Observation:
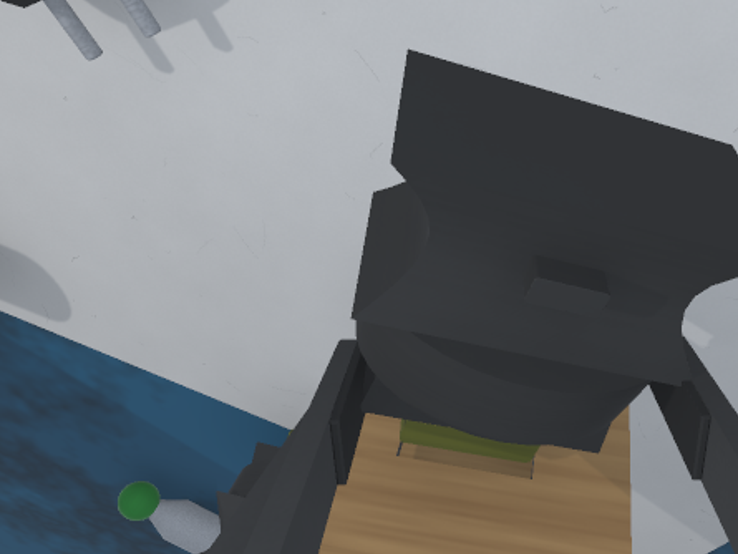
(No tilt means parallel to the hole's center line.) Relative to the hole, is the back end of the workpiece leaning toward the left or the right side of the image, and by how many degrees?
Toward the right side, 13 degrees
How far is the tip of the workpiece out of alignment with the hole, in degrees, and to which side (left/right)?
13 degrees, left
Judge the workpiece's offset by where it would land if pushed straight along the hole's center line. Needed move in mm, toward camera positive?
-1.7 mm
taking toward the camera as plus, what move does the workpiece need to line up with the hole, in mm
-1.7 mm
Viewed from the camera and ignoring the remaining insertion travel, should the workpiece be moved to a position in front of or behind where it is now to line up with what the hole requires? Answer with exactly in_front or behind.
behind
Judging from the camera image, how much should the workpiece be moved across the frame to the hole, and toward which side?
1.8 mm toward the right
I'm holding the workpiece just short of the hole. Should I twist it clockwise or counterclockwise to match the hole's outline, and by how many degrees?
Clockwise, 9 degrees.
